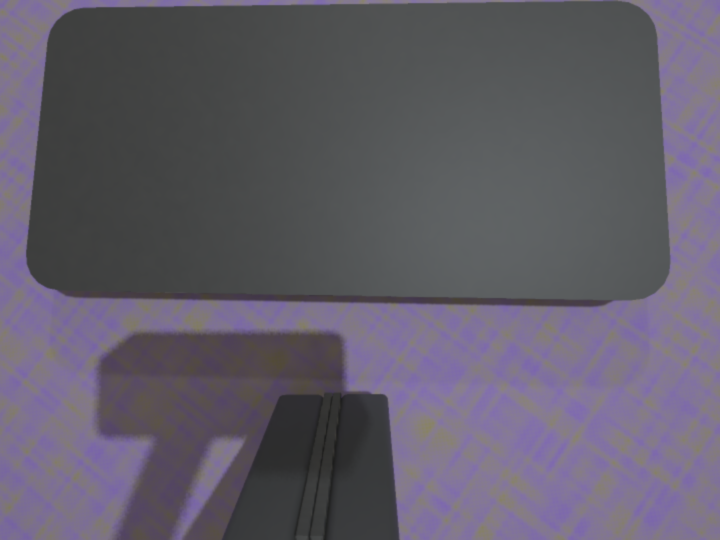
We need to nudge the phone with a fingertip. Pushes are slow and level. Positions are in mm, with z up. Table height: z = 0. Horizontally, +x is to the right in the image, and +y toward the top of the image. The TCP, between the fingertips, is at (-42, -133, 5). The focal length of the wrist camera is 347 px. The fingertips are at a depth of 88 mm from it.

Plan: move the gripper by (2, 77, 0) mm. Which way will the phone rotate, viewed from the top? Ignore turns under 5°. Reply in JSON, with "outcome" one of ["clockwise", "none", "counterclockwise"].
{"outcome": "none"}
